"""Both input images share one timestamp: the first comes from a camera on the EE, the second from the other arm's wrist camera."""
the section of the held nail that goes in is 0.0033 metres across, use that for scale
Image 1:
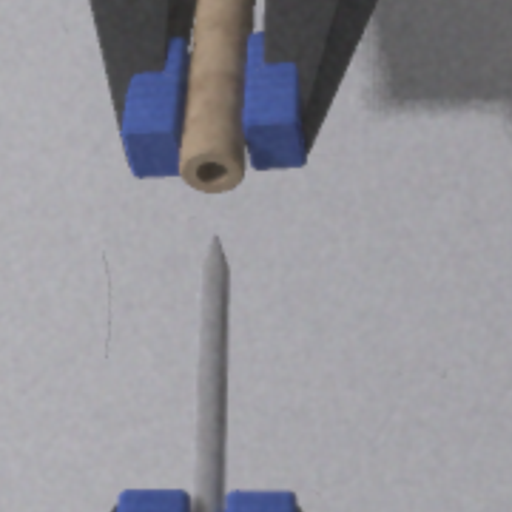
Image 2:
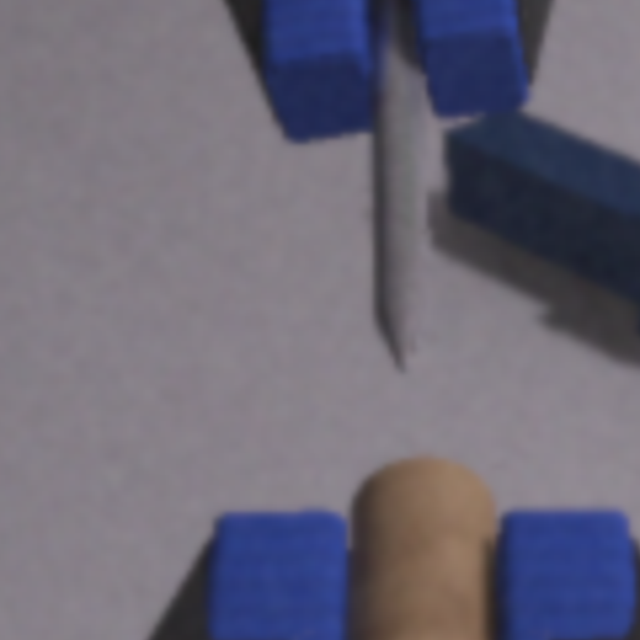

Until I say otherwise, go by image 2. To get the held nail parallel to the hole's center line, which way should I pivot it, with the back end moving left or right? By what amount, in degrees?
right, 1°
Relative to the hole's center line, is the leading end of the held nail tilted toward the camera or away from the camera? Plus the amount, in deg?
toward, 3°
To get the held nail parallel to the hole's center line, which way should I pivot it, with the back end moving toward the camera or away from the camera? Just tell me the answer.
toward
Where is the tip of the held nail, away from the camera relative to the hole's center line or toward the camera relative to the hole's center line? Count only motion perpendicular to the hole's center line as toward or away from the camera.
toward
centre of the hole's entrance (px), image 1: (212, 173)
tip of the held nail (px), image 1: (215, 235)
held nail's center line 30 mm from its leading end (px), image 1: (208, 482)
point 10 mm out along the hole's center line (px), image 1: (206, 239)
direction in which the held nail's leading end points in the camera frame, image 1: [-0.04, -0.74, 0.67]
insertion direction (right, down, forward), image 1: [-0.01, -0.71, 0.71]
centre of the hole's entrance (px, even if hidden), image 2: (422, 508)
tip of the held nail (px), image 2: (402, 369)
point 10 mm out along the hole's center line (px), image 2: (424, 387)
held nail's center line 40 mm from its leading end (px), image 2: (395, 29)
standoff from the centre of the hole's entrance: 10.4 mm
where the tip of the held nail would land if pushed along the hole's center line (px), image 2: (399, 494)
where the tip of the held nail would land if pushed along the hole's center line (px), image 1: (221, 166)
